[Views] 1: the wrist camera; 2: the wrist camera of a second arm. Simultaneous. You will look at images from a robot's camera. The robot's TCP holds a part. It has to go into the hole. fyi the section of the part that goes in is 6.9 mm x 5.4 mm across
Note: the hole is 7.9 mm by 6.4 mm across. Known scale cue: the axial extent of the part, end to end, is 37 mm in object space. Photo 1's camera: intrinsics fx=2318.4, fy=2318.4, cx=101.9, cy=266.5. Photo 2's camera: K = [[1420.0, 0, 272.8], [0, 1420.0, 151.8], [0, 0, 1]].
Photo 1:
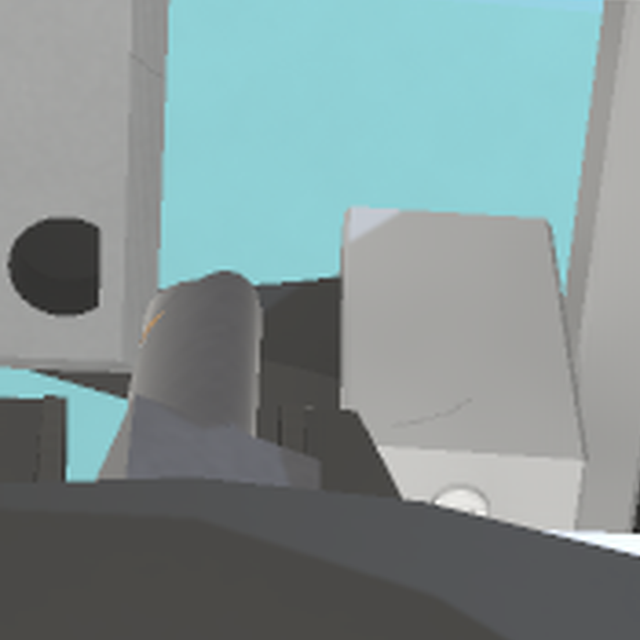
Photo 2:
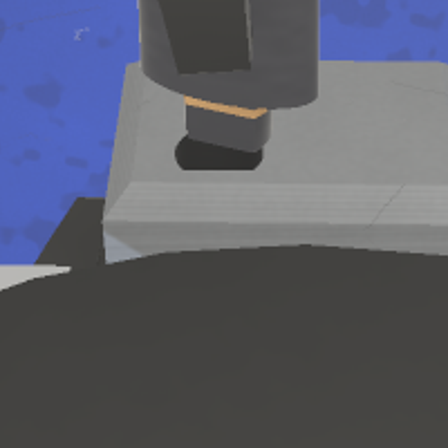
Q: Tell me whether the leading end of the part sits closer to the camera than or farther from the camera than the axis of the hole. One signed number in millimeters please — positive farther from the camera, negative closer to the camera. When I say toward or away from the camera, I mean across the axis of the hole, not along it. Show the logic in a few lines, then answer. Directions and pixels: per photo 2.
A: Photo 2: tip at [229, 132], hole at [219, 152]
Photo 1: tip at [196, 324], hole at [64, 267]
Let g be the gap along the axis, d the offset away from photo 2's camera, and s the offset to the right in photo 2
s ≈ 0.9 mm
In photo 2 it looks 1.6 mm out along the axis: 0.78 g + 0.63 d = 1.6
In photo 1 it looks 8.9 mm across the axis (right is positive): -0.99 d - 0.13 s = 8.9
Solving: g = 9.4 mm, d = -9.1 mm
Answer: -9.1

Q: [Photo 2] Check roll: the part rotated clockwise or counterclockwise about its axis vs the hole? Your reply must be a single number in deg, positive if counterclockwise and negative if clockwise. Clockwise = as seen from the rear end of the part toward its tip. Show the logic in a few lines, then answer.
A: Across its tip, its midline runs from [189, 123] to [269, 141]
Matched to the hole, that would run from [186, 132] to [272, 132]
So it's rolled about 20° clockwise
Answer: -20

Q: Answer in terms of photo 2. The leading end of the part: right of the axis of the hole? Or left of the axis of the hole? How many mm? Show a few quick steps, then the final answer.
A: Tip at [229, 132], hole at [219, 152]
Gap along the axis ≈ 9.4 mm
Pushed straight in, it lands at [230, 221]
Its miss has a component of 10.2 px right
Scale that way ≈ 11.67 px/mm
Offset = 10.2 / 11.67 = 0.9 mm
Answer: 0.9 mm right

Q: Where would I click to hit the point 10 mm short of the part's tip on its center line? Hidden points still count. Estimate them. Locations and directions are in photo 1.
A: [190, 406]

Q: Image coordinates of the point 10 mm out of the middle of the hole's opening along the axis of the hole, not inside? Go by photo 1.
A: [56, 341]

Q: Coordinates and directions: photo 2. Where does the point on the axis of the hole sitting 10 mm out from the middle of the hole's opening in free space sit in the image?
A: [217, 59]

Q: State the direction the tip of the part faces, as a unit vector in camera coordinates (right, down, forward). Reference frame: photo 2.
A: [-0.01, 0.80, 0.60]

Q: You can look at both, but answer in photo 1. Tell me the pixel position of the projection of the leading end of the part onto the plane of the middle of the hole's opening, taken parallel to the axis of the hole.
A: [196, 255]

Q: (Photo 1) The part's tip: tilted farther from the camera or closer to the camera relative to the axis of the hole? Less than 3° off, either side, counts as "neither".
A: neither
